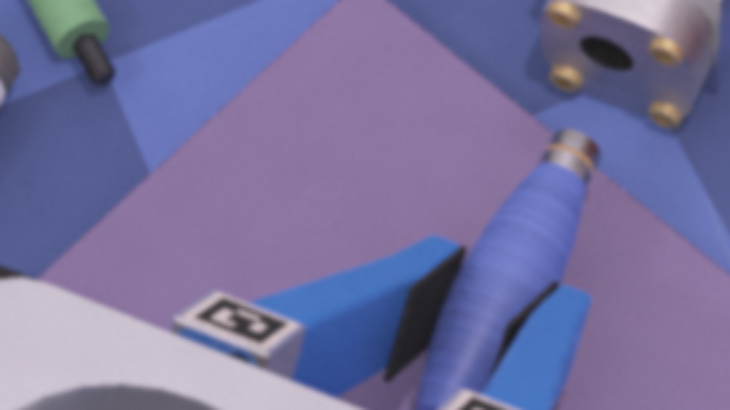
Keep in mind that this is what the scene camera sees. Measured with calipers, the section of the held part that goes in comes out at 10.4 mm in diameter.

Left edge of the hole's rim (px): [579, 40]
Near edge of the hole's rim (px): [612, 41]
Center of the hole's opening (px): [606, 53]

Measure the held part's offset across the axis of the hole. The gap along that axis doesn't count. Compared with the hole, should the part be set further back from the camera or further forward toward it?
Further back
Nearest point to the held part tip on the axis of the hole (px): [562, 145]
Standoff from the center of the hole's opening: 21.9 mm
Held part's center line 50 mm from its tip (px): [469, 358]
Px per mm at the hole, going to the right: 5.1

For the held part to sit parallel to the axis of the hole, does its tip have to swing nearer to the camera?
Yes

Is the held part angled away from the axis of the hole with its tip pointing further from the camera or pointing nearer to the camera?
Further
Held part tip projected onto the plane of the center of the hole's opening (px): [621, 53]
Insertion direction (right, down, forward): [0.40, -0.77, 0.50]

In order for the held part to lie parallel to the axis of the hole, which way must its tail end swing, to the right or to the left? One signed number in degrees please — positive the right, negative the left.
2

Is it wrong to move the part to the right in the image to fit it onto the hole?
Yes
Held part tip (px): [578, 145]
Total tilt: 5°
